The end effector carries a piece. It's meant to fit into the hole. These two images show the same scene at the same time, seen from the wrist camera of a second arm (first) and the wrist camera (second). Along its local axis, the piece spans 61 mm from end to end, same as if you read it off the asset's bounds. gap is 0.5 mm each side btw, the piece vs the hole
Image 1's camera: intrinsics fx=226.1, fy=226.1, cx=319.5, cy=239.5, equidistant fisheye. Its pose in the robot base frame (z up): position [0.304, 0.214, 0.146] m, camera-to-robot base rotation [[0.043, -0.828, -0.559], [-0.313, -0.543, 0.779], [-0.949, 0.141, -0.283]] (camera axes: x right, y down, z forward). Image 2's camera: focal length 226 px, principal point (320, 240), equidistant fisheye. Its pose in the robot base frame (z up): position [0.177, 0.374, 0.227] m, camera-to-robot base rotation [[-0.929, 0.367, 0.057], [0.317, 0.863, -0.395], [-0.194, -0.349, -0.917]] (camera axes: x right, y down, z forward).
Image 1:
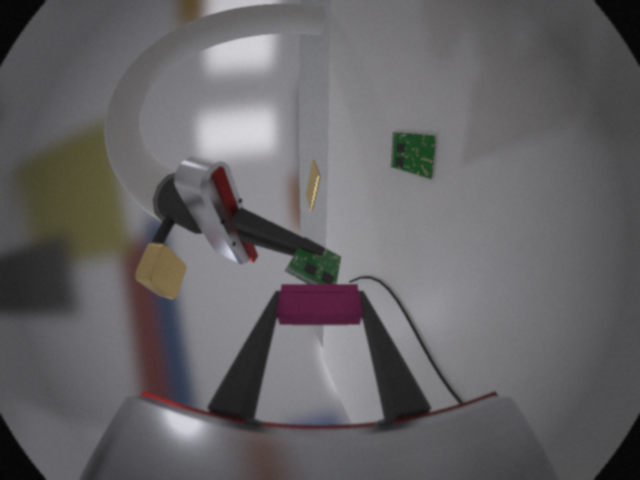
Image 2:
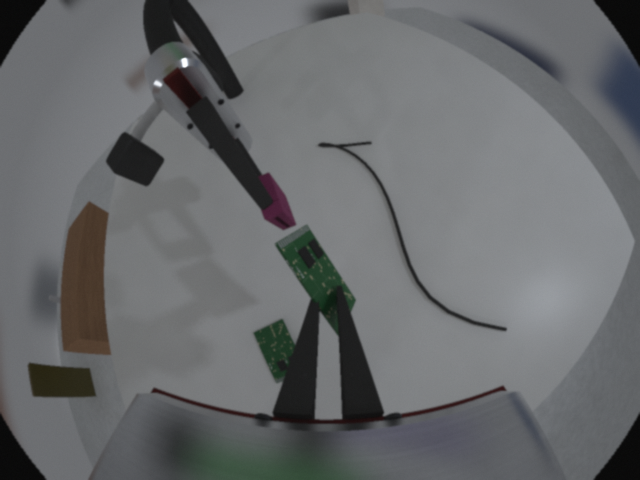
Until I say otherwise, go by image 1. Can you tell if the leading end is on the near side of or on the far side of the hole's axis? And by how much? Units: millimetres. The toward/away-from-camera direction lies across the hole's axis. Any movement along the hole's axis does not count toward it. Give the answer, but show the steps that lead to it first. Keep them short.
Image 1: leading end at (309, 284), hole at (319, 289)
Image 2: leading end at (292, 232), hole at (283, 222)
Let g be the gap along the axis, d the offset away from image 1's camera, and s the offset to the right in image 1
s ≈ -6.4 mm
In image 1 it looks 3.6 mm out along the axis: 0.73 g - 0.69 d - 0.02 s = 3.6
In image 2 it looks 3.0 mm across the axis (right is positive): 0.98 d + 0.17 s = 3.0
Solving: g = 8.7 mm, d = 4.2 mm
Answer: 4.2 mm to the far side
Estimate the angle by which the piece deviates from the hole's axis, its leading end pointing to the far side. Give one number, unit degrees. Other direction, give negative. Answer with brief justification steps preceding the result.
Leading end at (309, 284)
30 mm back along its center line: (317, 263)
If it were straight, that would be at (311, 256)
The difference has a component of 5.9 px to the far side
At about 1.01 px/mm, that's 5.9 / 1.01 = 5.8 mm
Its tail end leans asin(5.8 / 30) = 11° that way, so its leading end points to the near side
Answer: -11
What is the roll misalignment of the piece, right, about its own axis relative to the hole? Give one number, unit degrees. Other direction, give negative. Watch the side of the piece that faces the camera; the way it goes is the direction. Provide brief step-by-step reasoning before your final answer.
Across its leading end, its midline runs from (284, 270) to (334, 296)
Matched to the hole, that would run from (282, 281) to (337, 286)
So it's rolled about 27° right
Answer: +27
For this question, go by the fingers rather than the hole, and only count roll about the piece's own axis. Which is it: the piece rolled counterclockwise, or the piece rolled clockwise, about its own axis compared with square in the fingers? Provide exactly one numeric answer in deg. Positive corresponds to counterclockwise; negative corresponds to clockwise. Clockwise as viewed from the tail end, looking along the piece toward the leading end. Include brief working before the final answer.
Across its leading end, its midline runs from (284, 270) to (334, 296)
Square in the fingers, that would run from (282, 279) to (337, 288)
So it's rolled about 23° counterclockwise
Answer: +23
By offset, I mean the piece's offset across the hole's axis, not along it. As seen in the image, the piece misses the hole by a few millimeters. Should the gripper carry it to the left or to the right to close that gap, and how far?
To the right, 6.4 mm
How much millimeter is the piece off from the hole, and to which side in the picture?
6.4 mm to the left
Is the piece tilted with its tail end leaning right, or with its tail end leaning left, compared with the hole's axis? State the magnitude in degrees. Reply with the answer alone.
9 degrees right
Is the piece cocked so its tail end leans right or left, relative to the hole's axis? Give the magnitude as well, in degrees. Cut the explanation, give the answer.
9 degrees right
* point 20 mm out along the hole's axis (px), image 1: (319, 268)
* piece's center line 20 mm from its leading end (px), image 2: (311, 262)
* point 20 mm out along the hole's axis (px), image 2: (294, 254)
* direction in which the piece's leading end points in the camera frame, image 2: [-0.54, -0.84, -0.07]
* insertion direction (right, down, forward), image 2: [-0.36, -0.93, 0.09]
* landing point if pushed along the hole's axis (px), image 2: (287, 218)
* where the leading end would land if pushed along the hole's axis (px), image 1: (309, 293)
